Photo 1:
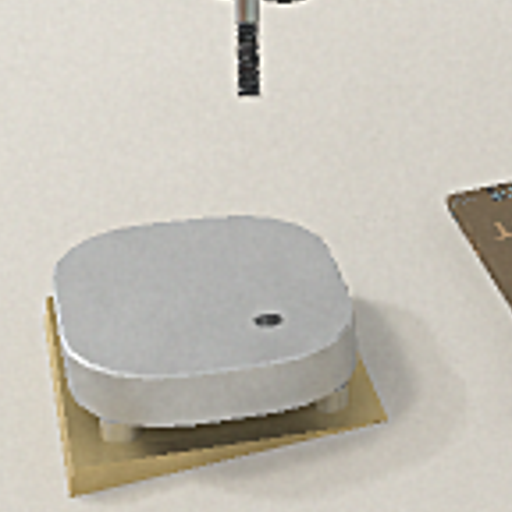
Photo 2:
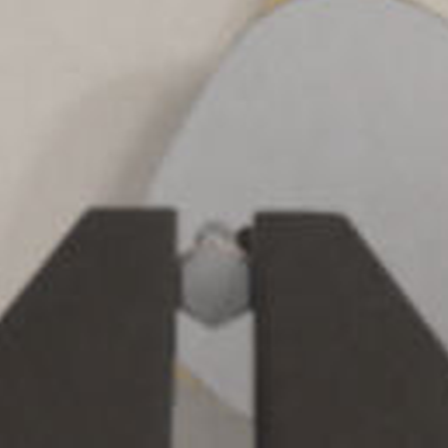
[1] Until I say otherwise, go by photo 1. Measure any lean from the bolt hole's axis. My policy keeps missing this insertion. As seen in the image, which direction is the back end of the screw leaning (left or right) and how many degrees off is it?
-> Right, 4 degrees
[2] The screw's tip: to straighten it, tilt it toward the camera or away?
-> Away, by 15°.
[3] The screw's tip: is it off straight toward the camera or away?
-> Toward, by 15°.
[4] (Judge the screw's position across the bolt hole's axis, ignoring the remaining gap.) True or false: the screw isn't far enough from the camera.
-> False
